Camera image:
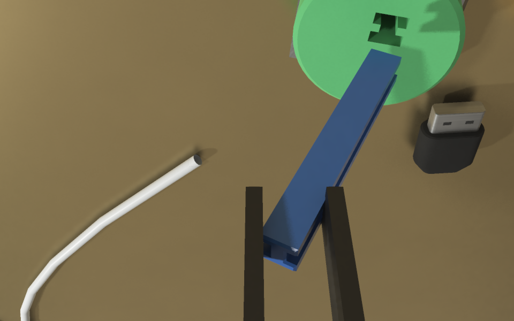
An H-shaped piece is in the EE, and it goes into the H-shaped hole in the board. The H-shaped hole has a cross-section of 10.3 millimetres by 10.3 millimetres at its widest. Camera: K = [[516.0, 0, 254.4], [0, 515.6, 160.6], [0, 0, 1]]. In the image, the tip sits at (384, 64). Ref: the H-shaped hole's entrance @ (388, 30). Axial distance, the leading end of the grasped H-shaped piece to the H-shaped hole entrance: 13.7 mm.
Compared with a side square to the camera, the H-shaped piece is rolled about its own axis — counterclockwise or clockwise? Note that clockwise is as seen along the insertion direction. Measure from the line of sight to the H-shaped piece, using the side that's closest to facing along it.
counterclockwise

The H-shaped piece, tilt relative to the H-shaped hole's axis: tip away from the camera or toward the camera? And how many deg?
0.0°

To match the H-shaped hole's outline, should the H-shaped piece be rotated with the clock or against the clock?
with

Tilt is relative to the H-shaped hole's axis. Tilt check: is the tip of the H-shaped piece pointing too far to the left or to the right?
right

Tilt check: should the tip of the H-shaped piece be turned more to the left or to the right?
left

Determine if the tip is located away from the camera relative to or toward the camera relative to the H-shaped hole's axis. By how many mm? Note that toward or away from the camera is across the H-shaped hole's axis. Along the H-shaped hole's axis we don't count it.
away, 2.9 mm

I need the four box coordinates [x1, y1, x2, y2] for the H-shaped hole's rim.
[368, 12, 408, 46]

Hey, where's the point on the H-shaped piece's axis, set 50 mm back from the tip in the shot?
(317, 182)

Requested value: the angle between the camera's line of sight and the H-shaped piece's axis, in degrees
39.2°

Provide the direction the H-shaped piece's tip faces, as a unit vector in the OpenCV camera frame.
[0.46, -0.68, 0.57]

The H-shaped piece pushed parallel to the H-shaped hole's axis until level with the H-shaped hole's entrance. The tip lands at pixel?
(384, 38)
